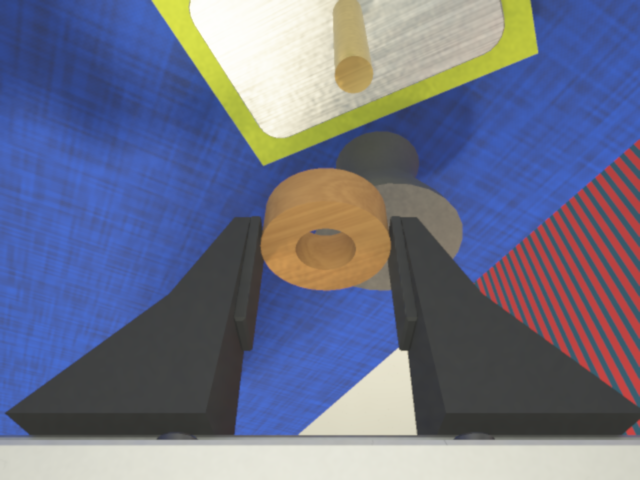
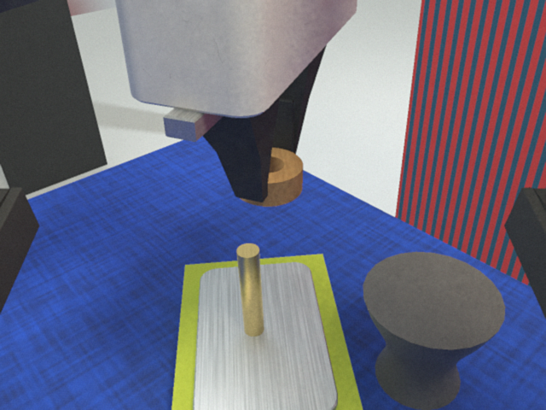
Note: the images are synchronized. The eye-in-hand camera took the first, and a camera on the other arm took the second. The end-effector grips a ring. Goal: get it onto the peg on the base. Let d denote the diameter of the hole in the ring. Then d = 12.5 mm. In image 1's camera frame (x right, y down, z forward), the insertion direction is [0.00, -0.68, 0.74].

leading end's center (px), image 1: [325, 216]
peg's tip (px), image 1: [353, 75]
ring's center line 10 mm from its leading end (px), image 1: [325, 248]
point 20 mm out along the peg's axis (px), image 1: [357, 111]
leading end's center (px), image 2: [268, 187]
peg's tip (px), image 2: [247, 250]
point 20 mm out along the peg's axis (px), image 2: [245, 214]
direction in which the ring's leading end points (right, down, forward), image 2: [0.00, 0.82, 0.57]
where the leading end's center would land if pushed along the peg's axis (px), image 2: [271, 267]
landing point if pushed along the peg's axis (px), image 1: [325, 123]
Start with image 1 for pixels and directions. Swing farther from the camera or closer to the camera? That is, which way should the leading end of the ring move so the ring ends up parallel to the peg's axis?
farther
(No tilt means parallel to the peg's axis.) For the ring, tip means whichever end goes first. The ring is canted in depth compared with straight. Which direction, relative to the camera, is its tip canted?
Toward the camera
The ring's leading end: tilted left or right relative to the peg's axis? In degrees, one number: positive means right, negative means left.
0
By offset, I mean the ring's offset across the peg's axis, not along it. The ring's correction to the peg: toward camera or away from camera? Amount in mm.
Toward camera, 14 mm.
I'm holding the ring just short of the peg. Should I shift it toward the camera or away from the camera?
I should shift it toward the camera.
